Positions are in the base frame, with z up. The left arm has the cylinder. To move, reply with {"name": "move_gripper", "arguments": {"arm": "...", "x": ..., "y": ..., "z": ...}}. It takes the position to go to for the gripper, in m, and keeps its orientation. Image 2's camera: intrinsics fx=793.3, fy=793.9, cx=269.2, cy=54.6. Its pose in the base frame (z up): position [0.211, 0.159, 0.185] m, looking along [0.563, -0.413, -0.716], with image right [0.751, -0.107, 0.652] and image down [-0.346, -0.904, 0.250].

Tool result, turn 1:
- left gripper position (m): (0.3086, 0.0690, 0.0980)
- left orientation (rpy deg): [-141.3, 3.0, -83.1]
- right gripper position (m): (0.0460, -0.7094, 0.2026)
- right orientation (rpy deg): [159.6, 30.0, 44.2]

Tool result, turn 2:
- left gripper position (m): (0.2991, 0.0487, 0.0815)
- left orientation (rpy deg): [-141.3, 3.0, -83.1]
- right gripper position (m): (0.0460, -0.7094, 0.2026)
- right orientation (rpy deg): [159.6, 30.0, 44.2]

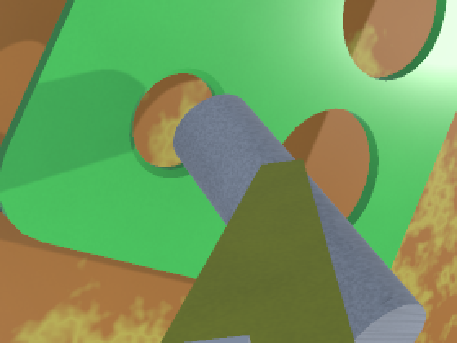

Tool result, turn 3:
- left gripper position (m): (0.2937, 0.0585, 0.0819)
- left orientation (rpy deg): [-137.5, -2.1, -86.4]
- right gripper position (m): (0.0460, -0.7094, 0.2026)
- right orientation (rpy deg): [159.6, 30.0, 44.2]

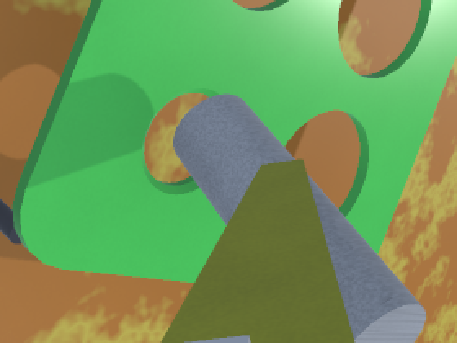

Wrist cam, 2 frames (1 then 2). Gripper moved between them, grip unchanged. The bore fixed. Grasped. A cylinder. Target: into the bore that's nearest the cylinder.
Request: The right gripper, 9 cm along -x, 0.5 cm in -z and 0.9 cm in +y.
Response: {"name": "move_gripper", "arguments": {"arm": "right", "x": -0.0440, "y": -0.7004, "z": 0.1976}}
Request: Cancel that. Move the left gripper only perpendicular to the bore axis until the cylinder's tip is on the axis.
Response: {"name": "move_gripper", "arguments": {"arm": "left", "x": 0.2953, "y": 0.0493, "z": 0.0819}}
